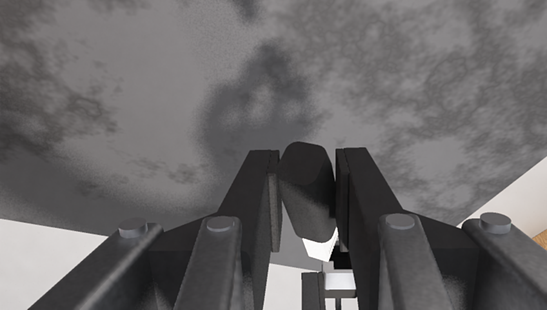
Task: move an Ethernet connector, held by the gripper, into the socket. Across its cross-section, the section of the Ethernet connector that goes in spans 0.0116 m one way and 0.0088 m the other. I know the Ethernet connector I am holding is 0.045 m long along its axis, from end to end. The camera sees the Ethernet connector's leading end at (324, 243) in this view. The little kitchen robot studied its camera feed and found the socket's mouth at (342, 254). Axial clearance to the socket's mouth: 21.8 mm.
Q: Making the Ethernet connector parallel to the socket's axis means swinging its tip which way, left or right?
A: Left
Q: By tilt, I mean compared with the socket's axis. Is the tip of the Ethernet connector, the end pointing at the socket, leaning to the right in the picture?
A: Yes
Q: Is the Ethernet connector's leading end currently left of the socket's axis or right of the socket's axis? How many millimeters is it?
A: Left, 6.4 mm
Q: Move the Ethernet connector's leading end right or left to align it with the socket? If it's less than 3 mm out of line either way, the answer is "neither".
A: Right
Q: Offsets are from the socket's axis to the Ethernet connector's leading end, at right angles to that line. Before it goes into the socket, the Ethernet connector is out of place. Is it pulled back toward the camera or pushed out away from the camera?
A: Pulled back
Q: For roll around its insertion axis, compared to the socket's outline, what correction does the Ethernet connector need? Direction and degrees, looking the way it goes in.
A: Counterclockwise 22°
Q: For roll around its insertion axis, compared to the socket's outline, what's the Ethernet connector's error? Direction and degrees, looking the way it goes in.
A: Clockwise 22°
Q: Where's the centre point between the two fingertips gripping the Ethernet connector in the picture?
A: (308, 184)
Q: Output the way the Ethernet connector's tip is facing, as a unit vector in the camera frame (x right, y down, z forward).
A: [0.21, 0.60, 0.77]
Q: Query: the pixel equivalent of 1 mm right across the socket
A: 2.7
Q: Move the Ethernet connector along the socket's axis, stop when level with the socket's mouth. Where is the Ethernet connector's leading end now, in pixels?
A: (323, 270)
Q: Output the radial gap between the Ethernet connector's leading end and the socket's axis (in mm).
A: 9.6 mm
